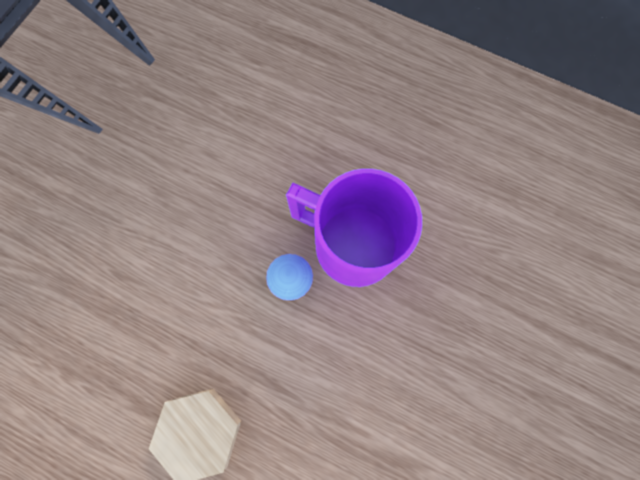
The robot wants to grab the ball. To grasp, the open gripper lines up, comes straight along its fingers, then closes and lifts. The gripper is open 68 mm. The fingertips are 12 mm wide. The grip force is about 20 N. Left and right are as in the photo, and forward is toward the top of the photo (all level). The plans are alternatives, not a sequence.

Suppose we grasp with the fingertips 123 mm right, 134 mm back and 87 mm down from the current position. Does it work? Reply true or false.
true

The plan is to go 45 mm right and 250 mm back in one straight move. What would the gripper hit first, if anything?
Nothing

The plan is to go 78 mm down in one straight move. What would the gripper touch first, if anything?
Nothing
